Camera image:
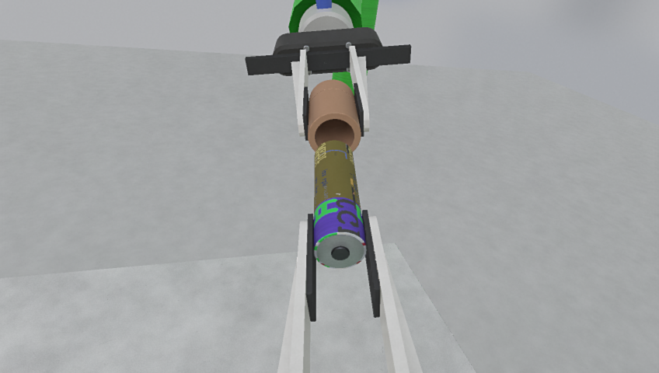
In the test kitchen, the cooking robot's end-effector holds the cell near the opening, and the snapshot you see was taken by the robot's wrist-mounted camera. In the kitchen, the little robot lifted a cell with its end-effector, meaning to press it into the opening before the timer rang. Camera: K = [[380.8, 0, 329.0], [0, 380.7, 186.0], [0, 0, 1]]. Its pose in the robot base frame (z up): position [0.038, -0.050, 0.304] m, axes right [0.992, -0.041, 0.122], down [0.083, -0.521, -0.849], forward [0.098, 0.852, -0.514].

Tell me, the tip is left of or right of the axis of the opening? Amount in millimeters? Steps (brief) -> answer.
Tip at (333, 156), opening at (334, 136)
Gap along the axis ≈ 13.5 mm
Pushed straight in, it lands at (332, 144)
Its miss has a component of 2.3 px left
Scale that way ≈ 1.76 px/mm
Offset = 2.3 / 1.76 = 1.3 mm
So: left, 1.3 mm

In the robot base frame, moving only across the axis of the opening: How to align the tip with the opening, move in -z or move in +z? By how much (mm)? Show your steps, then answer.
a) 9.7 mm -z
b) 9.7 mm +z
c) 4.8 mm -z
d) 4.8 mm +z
Move right ≈ 1.3 mm, along [0.98, -0.02, 0.20]
Move away from the camera ≈ -4.6 mm, along [0.20, 0.09, -0.98]
z: 1.3 × 0.2 + -4.6 × -0.98 = 4.8 mm
So: d

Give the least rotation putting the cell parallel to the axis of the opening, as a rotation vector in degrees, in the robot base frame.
[0, 0, 0]

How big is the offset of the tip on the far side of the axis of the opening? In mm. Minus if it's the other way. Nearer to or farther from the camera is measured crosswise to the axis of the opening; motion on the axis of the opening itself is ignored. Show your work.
Tip at (333, 156), opening at (334, 136)
Gap along the axis ≈ 13.5 mm
Pushed straight in, it lands at (332, 144)
Its miss has a component of 7.0 px away from the camera
Scale that way ≈ 1.54 px/mm
Offset = 7.0 / 1.54 = 4.5 mm
So: 4.5
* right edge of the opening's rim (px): (354, 135)
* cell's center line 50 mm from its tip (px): (337, 218)
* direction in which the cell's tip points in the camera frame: [-0.03, -0.60, 0.80]
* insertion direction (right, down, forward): [-0.03, -0.60, 0.80]
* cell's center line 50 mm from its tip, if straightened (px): (337, 218)
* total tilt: 0°
